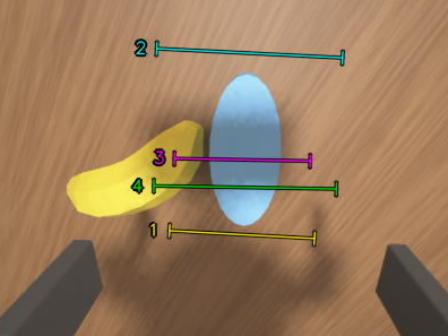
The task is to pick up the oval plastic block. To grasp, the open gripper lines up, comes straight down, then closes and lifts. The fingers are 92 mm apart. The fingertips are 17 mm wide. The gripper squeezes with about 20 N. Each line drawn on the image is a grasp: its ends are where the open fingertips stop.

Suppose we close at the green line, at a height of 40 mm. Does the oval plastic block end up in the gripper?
No.
